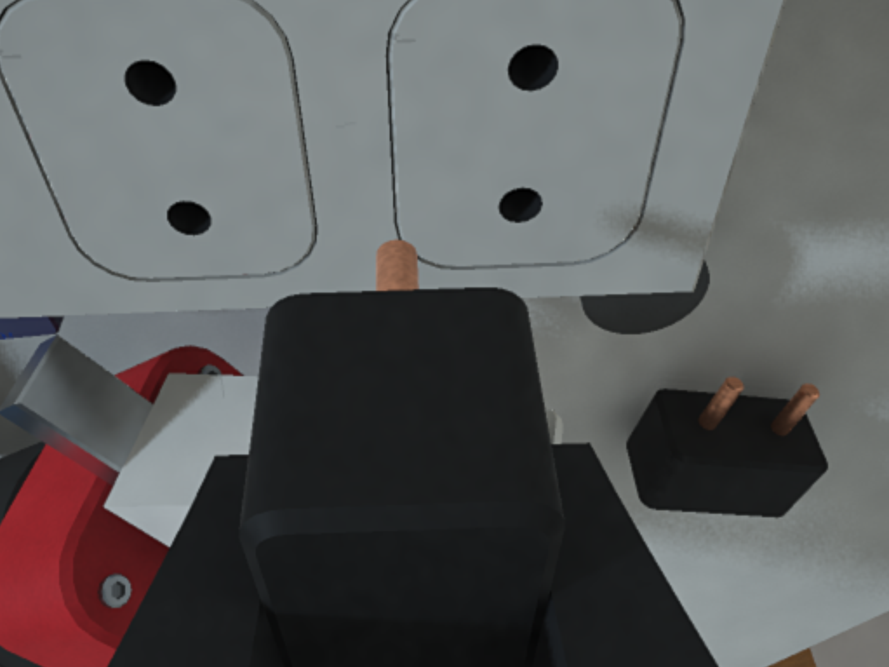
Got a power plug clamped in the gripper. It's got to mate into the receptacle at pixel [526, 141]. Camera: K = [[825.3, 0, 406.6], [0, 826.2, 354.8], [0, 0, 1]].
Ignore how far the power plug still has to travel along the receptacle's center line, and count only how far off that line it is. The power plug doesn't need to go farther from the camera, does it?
No, it doesn't.

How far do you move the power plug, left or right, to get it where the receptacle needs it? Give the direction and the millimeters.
17.0 mm right

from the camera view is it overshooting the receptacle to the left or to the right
to the left

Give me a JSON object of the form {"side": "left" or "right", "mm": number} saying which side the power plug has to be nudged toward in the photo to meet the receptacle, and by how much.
{"side": "right", "mm": 17.0}
